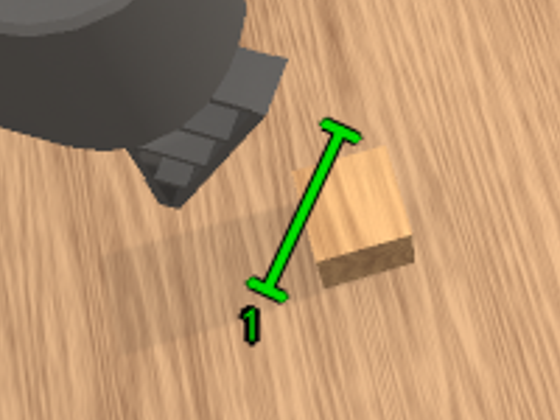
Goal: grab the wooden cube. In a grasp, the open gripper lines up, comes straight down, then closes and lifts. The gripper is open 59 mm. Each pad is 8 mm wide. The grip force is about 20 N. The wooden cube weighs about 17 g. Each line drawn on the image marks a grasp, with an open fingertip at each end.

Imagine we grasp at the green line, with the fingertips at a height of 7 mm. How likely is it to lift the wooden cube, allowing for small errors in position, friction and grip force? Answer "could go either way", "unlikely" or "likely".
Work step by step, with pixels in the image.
Open fingertips: (267, 289) and (340, 131)
Way in: clear.
The fingers overlap it by 23 mm from their tips.
They meet a corner or a slope.
That's too steep for friction to hold.
Answer: unlikely
